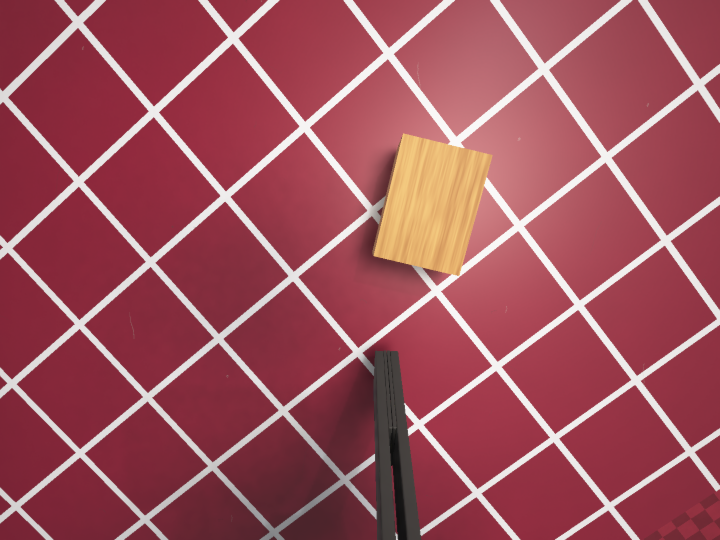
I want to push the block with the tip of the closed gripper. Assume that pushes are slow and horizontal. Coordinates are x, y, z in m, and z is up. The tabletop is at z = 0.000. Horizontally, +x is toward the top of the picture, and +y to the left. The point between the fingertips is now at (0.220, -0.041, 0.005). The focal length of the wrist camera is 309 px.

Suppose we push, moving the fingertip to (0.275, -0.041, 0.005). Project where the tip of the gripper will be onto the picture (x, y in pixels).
(386, 237)

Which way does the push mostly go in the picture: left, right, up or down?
up

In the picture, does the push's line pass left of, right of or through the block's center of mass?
Left of it

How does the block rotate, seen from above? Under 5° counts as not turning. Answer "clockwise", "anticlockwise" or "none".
clockwise
